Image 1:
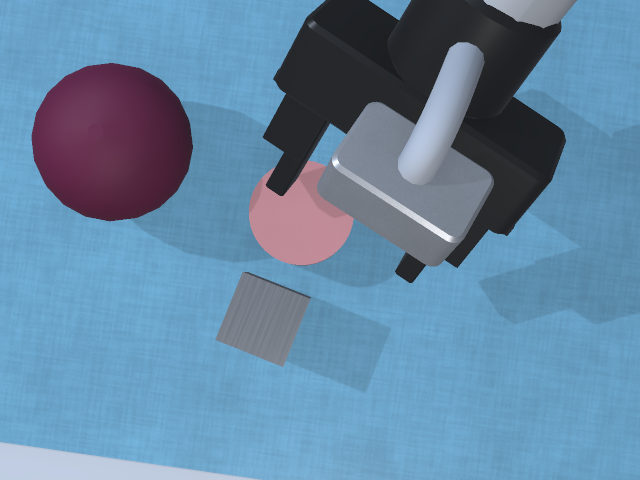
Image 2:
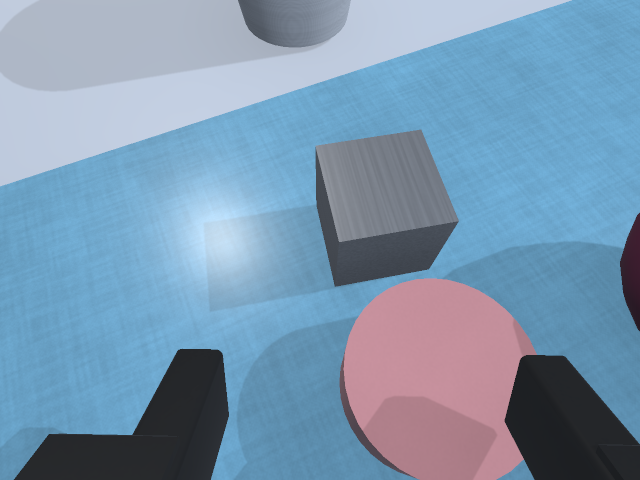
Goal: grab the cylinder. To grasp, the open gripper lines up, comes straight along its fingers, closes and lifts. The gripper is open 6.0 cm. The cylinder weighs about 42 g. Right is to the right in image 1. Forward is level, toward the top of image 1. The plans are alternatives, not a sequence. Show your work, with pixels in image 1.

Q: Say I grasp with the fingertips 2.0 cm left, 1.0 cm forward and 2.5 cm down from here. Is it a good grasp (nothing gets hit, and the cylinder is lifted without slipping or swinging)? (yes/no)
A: Open fingertips: (249, 172) and (352, 242)
Their height above the table: 1.2 cm
Way in: clear.
The fingers overlap it by 2.5 cm from their tips.
Width at the pads: 4.8 cm
Once gripped, the pads press on it head-on.
Weight: about 42 g
Center of mass: (301, 214)
The pads can hold that.
Answer: yes

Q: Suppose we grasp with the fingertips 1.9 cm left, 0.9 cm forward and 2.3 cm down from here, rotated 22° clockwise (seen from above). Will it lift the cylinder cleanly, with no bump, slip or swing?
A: Open fingertips: (268, 156) and (339, 260)
Their height above the table: 1.5 cm
Way in: clear.
The fingers overlap it by 2.3 cm from their tips.
Width at the pads: 4.8 cm
Once gripped, the pads press on it head-on.
Weight: about 42 g
Center of mass: (301, 214)
The pads can hold that.
Answer: Yes

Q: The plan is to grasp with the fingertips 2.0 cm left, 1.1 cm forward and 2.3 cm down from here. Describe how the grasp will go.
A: Open fingertips: (248, 170) and (352, 240)
Their height above the table: 1.5 cm
Way in: clear.
The fingers overlap it by 2.3 cm from their tips.
Width at the pads: 4.8 cm
Once gripped, the pads press on it head-on.
Weight: about 42 g
Center of mass: (301, 214)
The pads can hold that.
Answer: It's held firmly, and lifts cleanly.

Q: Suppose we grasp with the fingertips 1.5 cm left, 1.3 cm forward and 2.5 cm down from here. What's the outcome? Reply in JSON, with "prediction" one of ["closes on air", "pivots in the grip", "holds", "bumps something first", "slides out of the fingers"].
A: Open fingertips: (259, 165) and (363, 235)
Their height above the table: 1.3 cm
Way in: clear.
The fingers overlap it by 2.0 cm from their tips.
Width at the pads: 4.8 cm
Once gripped, the pads press on it about 5° from head-on.
Weight: about 42 g
Center of mass: (301, 214)
The pads can hold that.
Answer: {"prediction": "holds"}

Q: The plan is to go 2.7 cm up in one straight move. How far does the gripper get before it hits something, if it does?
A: Path of the gripper's tip: (344, 225) to (346, 222)
Height above the table: 3.8 cm to 6.5 cm
Nothing is in the way.
Answer: All the way
